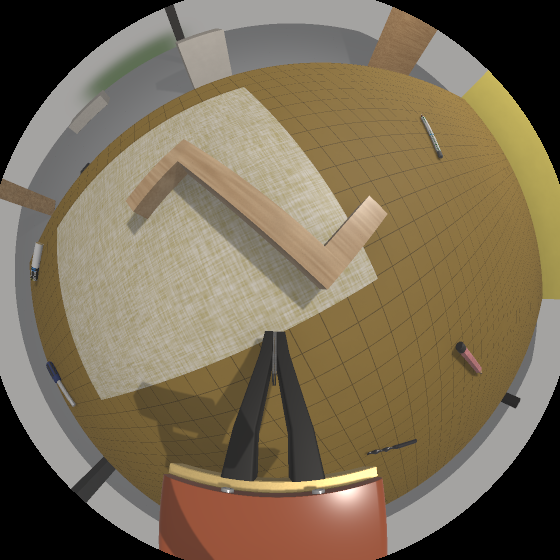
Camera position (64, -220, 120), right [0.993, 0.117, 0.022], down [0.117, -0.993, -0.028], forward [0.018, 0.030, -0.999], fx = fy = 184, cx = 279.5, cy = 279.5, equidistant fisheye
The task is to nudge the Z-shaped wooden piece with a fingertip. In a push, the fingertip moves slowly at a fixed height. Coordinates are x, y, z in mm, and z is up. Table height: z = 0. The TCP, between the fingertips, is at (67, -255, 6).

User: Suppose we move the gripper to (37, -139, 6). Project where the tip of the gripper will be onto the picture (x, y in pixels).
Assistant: (252, 169)

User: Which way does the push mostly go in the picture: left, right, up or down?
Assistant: up

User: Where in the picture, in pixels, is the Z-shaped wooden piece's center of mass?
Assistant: (241, 199)

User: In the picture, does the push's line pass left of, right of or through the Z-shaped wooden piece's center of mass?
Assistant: Right of it

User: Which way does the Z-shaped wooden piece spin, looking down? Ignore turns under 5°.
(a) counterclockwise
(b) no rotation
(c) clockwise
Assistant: a

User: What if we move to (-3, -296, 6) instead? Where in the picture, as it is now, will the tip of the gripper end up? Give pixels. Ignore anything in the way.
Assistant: (176, 374)

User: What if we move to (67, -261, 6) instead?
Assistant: (273, 349)
